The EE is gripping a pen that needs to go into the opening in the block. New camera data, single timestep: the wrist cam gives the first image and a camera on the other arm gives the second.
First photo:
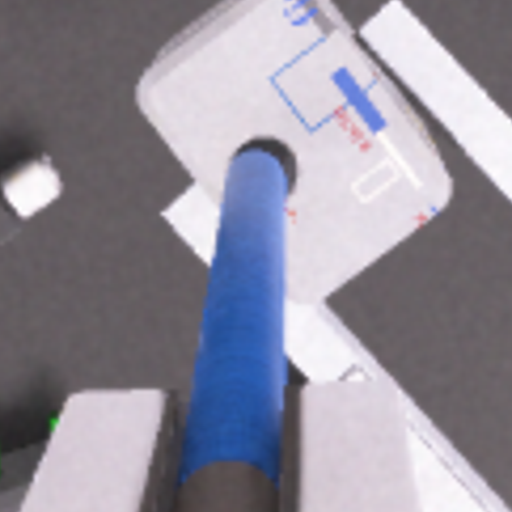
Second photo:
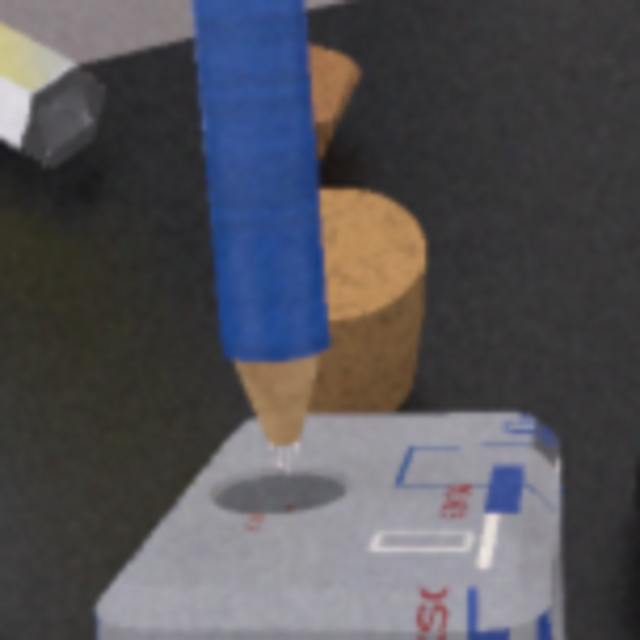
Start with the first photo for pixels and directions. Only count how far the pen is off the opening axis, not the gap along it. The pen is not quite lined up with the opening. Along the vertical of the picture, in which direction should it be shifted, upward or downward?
Downward
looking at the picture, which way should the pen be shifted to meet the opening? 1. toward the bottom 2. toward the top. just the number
1
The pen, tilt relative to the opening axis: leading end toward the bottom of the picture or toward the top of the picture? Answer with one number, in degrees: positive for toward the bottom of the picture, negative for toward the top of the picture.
-2
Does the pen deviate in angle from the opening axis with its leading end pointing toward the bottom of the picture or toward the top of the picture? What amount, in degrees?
Up, 2 degrees
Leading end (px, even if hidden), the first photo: [256, 161]
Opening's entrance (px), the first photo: [263, 171]
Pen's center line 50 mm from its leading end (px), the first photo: [249, 247]
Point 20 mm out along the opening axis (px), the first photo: [260, 198]
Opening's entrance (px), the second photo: [280, 488]
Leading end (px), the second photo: [286, 471]
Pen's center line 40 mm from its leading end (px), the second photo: [252, 51]
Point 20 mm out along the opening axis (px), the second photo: [267, 280]
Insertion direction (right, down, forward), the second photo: [0.04, 0.98, 0.17]
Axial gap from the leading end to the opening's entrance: 0.9 mm
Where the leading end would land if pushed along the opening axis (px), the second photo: [287, 480]
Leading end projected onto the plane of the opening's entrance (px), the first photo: [256, 160]
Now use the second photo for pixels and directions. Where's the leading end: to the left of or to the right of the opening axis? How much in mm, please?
Right, 0.7 mm
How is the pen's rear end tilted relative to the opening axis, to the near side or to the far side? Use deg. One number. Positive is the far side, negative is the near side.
-2
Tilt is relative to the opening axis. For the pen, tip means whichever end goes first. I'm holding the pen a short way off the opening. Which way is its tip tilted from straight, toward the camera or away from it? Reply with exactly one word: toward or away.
away
